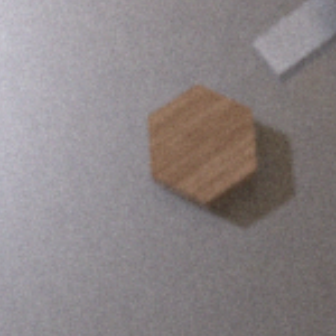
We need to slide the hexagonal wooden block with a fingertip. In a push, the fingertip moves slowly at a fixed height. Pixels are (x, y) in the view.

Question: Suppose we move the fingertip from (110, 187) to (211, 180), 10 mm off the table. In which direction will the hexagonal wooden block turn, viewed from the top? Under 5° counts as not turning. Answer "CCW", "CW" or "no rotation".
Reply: CCW
